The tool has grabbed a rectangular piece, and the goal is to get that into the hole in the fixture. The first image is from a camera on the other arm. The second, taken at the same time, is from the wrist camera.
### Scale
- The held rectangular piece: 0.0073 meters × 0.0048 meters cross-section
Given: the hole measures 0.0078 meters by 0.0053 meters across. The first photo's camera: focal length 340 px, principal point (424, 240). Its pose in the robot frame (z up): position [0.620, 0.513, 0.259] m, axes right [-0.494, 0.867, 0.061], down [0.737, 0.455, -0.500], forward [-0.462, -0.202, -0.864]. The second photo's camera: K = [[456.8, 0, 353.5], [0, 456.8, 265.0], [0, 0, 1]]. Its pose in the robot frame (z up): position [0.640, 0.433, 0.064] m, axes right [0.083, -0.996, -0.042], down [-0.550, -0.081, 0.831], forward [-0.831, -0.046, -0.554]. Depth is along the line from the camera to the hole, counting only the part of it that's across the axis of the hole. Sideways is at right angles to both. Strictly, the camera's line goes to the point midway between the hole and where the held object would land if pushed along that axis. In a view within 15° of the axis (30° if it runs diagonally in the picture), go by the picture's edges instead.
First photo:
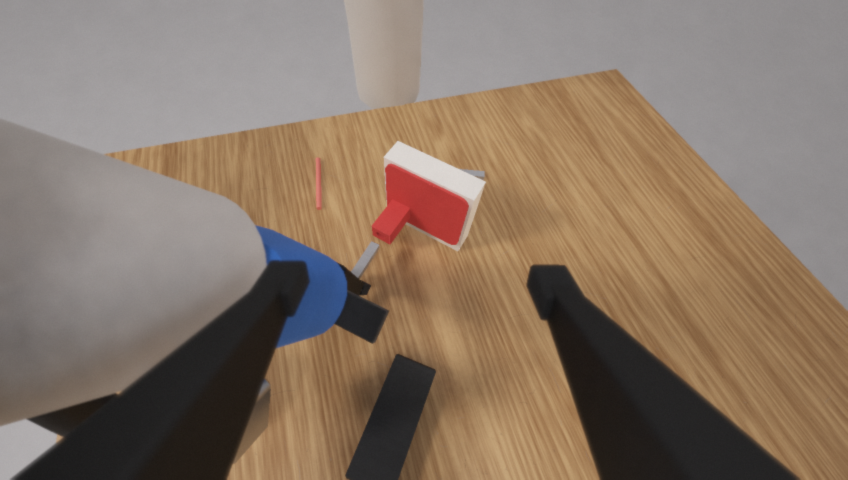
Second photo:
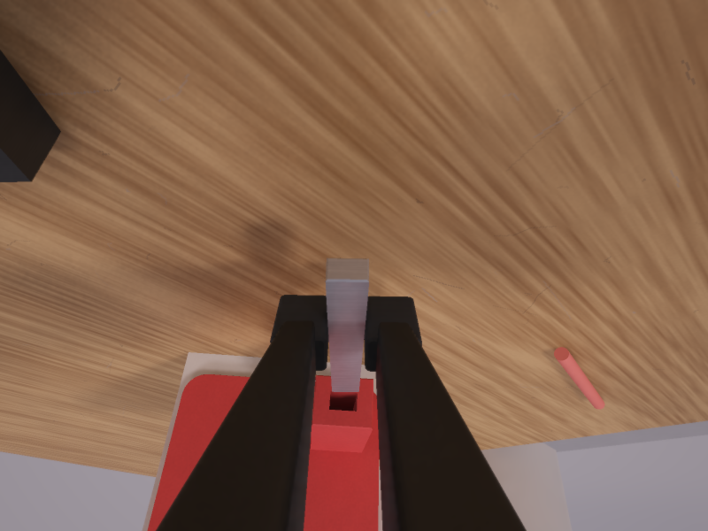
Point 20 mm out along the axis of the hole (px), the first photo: (366, 254)
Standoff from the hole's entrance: 7.5 mm
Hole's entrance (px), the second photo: (343, 401)
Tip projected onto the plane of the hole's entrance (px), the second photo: (343, 392)
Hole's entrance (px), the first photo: (380, 235)
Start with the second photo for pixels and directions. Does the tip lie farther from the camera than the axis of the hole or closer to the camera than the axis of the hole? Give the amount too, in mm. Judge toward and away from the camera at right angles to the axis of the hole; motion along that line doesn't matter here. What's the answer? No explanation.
Farther, 2.5 mm
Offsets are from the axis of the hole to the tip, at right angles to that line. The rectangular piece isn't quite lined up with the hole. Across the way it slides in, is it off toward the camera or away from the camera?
away
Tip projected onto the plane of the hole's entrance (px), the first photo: (381, 237)
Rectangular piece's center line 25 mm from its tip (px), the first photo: (359, 269)
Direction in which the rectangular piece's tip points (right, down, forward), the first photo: [0.44, -0.76, 0.47]
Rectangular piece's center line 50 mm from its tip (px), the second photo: (347, 292)
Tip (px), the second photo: (345, 383)
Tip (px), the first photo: (375, 244)
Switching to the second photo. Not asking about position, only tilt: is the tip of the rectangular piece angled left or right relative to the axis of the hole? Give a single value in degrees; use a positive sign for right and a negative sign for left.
4
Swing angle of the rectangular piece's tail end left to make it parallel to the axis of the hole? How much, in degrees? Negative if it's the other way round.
-4
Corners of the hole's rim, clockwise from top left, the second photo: (330, 391), (357, 392), (356, 411), (329, 409)
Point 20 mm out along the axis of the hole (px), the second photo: (348, 376)
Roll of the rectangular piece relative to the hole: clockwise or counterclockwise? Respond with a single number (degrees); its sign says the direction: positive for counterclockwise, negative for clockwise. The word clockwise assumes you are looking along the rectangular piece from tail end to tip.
2
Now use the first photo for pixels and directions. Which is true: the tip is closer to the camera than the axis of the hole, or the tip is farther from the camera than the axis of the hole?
Farther
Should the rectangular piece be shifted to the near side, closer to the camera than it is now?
Yes
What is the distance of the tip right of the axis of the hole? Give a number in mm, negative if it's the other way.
0.9
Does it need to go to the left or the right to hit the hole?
left
